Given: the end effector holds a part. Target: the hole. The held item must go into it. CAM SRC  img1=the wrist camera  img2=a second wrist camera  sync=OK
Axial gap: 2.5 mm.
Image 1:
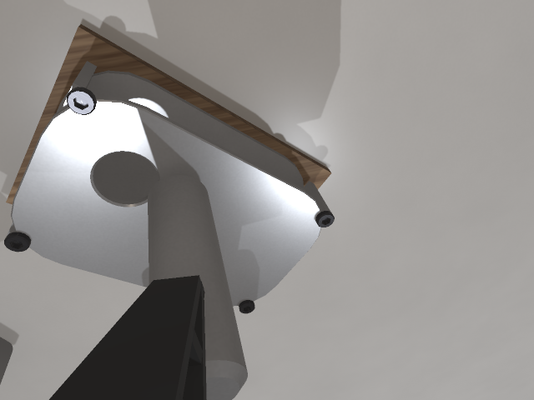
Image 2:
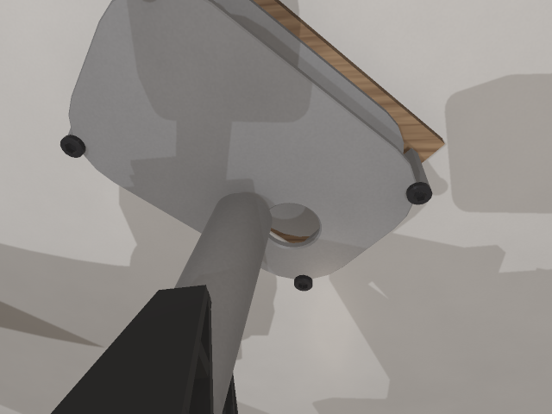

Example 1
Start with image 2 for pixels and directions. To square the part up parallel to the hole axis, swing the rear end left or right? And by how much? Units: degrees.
2.6° right
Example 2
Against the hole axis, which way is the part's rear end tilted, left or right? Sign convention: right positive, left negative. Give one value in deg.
-2.6
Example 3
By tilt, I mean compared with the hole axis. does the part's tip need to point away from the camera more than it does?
no
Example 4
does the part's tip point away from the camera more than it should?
yes
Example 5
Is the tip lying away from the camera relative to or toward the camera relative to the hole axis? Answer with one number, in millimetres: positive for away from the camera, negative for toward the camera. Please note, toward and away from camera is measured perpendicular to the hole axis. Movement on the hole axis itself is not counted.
-4
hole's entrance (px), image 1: [126, 180]
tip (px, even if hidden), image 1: [178, 195]
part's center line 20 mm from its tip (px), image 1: [183, 240]
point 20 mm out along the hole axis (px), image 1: [119, 221]
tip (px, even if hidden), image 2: [244, 214]
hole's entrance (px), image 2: [290, 227]
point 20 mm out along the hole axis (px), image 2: [285, 273]
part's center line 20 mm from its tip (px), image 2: [228, 257]
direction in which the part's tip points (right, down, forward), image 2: [0.16, -0.56, 0.81]
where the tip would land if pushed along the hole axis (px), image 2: [245, 209]
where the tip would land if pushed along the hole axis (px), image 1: [177, 190]
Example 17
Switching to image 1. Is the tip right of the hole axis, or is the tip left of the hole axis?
right
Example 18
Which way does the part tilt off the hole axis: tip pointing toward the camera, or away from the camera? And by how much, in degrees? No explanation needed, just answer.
3.3° toward
